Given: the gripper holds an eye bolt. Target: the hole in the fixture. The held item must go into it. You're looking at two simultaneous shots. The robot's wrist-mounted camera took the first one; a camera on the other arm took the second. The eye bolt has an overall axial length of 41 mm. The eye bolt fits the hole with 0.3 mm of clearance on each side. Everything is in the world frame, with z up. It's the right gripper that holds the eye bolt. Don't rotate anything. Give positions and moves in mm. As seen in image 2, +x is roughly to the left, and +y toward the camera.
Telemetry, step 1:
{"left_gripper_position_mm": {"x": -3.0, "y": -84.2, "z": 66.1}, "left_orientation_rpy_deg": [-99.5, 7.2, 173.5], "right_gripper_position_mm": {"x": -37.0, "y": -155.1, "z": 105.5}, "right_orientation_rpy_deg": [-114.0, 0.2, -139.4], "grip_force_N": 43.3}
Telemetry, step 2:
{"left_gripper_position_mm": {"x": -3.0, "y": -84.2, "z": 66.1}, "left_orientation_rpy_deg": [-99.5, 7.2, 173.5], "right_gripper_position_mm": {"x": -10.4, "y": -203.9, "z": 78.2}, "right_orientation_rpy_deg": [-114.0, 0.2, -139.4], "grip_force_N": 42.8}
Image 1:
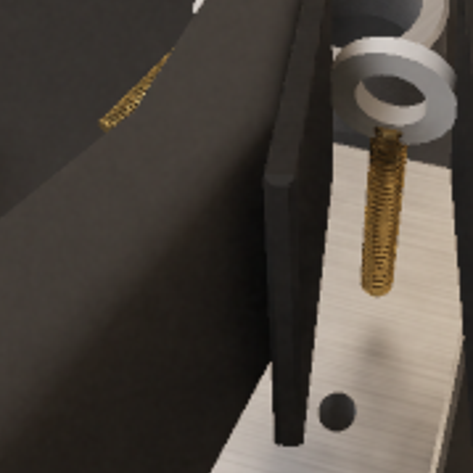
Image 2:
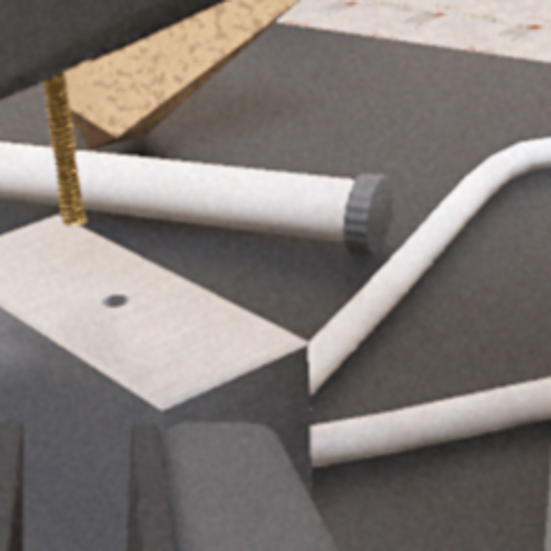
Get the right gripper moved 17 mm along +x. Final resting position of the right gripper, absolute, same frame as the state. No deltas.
{"x": 6.6, "y": -203.9, "z": 78.2}

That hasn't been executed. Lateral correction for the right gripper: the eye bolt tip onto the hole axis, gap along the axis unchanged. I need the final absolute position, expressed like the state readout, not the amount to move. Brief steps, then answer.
Now at {"x": -10.4, "y": -203.9, "z": 78.2}
Move by {"x": -4.3, "y": 11.8, "z": 0.0}
x: -10.4 - 4.3 = -14.7
y: -203.9 + 11.8 = -192.1
z: 78.2 + 0.0 = 78.2
So: {"x": -14.7, "y": -192.1, "z": 78.2}

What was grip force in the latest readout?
42.8 N
